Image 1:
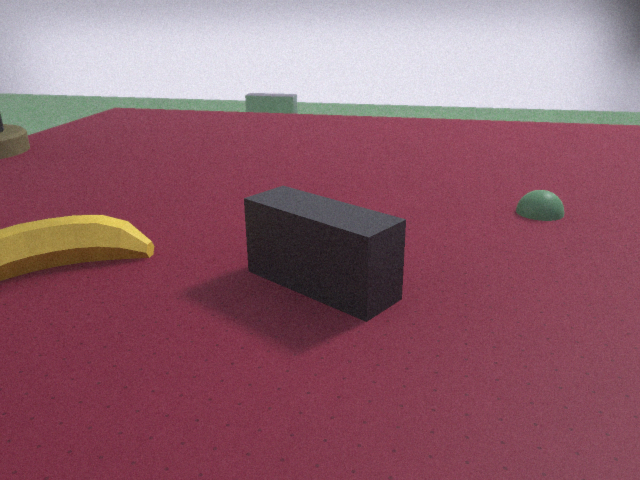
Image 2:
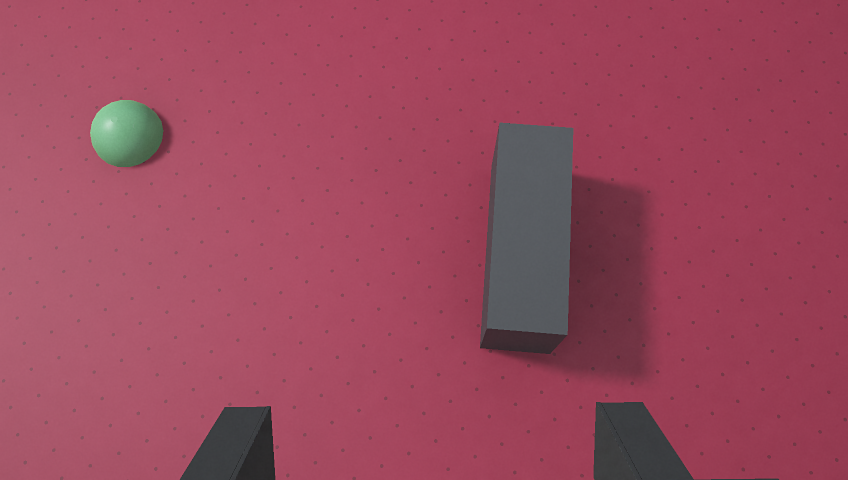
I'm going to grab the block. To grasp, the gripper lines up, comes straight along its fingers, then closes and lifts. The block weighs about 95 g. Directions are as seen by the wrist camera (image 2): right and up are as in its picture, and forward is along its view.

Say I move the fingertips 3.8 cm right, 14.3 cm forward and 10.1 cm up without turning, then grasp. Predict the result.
The fingers miss it, and close on air.
